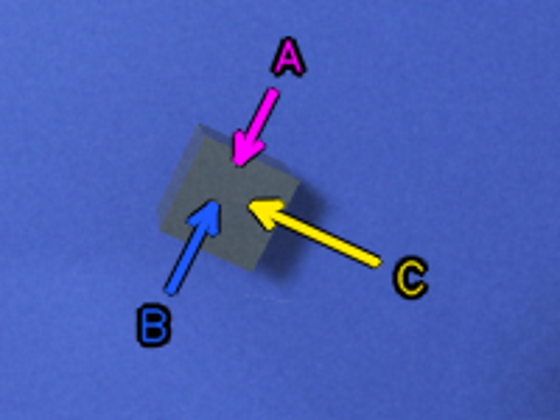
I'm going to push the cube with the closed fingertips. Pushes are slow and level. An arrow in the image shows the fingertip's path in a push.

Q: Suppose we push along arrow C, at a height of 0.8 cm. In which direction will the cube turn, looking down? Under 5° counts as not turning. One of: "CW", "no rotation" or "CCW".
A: no rotation
